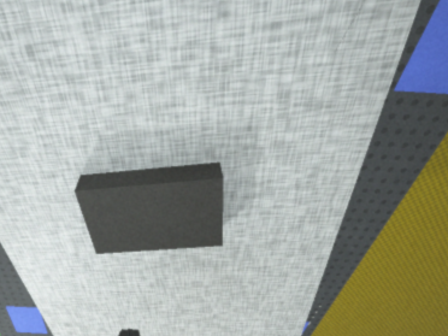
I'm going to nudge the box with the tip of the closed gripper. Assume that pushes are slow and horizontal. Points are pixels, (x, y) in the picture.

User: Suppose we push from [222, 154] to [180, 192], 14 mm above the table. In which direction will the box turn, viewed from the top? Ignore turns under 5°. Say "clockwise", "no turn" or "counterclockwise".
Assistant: clockwise
